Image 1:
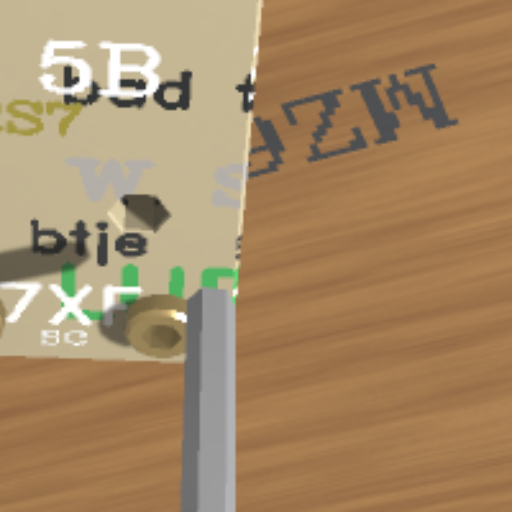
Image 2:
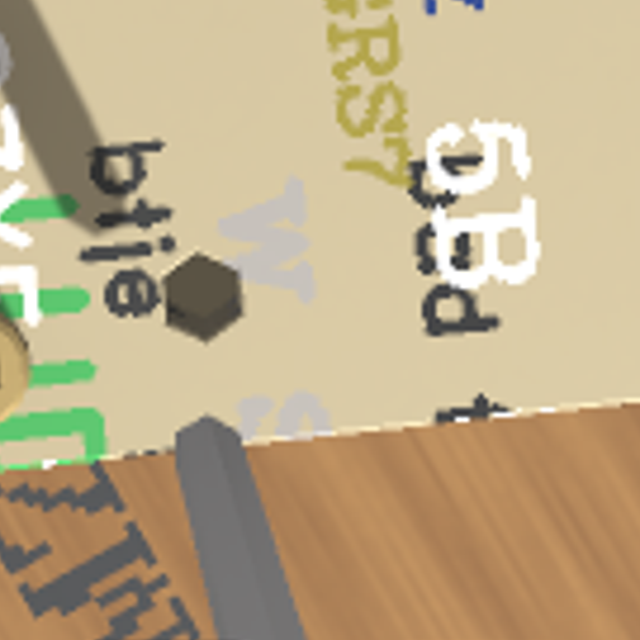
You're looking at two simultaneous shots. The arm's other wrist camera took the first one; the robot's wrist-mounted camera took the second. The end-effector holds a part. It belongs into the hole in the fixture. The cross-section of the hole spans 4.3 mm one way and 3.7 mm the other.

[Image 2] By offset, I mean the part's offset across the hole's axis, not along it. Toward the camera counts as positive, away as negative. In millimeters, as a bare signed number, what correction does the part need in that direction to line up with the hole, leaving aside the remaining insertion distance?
5

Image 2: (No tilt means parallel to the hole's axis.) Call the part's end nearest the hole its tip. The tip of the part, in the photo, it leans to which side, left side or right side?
left

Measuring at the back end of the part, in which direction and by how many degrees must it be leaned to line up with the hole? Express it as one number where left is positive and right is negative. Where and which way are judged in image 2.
+3.7°

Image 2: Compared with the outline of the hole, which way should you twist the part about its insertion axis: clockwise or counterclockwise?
Twist it counterclockwise.

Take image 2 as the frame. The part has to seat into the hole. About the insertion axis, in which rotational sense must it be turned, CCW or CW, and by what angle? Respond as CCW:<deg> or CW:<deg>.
CCW:7.0

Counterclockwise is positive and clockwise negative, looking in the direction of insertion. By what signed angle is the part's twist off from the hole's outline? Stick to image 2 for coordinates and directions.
-7.0°
